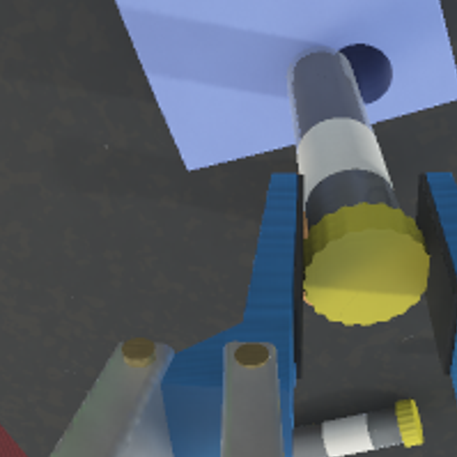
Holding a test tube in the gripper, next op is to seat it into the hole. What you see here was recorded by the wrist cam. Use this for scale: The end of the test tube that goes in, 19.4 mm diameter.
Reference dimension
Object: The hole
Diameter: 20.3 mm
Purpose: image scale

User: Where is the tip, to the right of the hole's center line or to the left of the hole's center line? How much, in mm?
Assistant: 12 mm left
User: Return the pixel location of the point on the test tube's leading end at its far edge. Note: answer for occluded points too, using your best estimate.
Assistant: [321, 101]
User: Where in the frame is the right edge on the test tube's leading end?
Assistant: [348, 71]
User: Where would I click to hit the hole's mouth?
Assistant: [358, 75]
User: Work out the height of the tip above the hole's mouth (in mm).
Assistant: 1
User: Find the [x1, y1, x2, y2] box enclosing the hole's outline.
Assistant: [324, 44, 392, 105]
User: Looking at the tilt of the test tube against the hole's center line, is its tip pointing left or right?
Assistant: left
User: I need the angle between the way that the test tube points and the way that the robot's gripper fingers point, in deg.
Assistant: 7
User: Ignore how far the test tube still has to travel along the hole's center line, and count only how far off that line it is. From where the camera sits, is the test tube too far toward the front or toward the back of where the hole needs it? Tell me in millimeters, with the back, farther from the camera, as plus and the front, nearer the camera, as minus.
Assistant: -2 mm
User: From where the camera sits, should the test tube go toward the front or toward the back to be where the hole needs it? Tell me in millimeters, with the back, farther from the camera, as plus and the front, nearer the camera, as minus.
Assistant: +2 mm
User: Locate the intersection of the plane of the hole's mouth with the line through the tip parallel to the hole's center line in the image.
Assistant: [319, 73]
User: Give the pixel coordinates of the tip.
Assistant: [319, 75]
